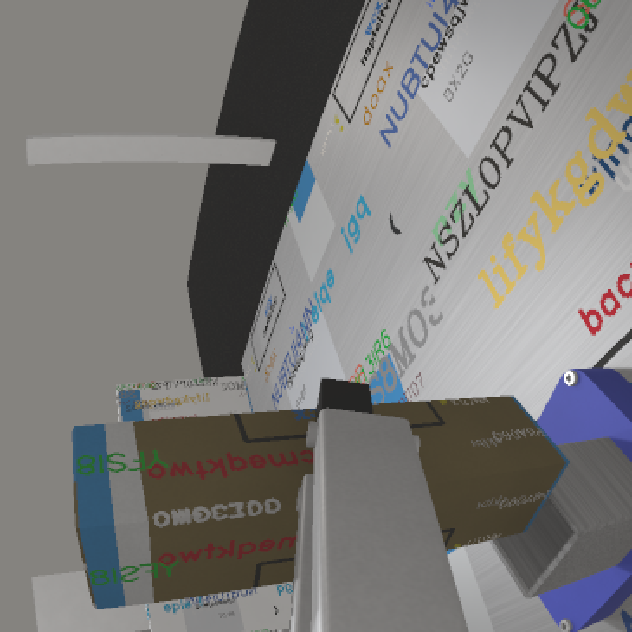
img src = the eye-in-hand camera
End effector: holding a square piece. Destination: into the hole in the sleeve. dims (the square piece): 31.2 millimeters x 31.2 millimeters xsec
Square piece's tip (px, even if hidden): (522, 463)
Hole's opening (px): (523, 526)
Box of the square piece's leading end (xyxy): [483, 398, 569, 527]
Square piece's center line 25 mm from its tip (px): (460, 473)
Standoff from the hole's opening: 2.3 mm
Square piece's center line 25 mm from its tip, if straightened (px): (460, 474)
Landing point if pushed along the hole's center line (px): (527, 462)

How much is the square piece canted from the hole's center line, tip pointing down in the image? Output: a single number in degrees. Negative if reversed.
0.7

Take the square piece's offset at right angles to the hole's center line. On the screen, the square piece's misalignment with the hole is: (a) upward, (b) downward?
(a) upward

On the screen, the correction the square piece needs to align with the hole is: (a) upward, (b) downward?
(b) downward

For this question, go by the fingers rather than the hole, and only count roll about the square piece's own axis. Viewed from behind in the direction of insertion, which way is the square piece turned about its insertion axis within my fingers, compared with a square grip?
Clockwise

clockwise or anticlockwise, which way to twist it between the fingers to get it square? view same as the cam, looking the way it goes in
anticlockwise

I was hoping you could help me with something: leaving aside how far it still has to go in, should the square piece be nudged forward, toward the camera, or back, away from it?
back
